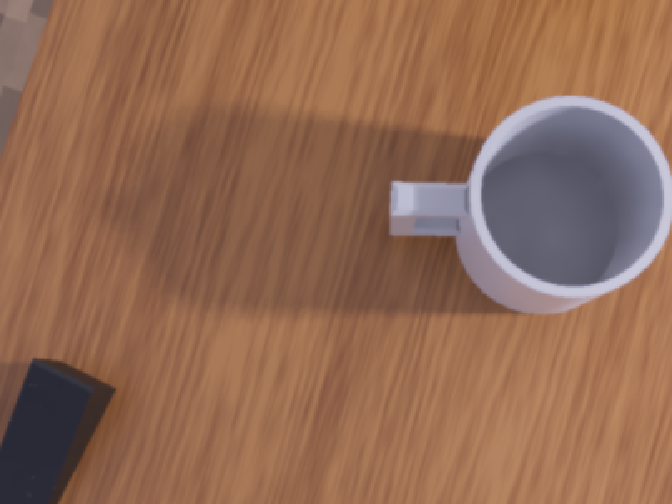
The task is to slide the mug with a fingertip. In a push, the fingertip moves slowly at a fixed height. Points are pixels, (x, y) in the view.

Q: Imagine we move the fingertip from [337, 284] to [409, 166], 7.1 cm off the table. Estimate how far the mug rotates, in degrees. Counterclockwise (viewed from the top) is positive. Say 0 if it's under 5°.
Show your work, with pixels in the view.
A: In the view, it goes mostly up.
The center of mass is at [536, 216]. Projected to the push's height, it's at [547, 203].
The push's line passes left of the center of mass.
Pushing up, left of the center of mass, turns it clockwise.
Answer: -18
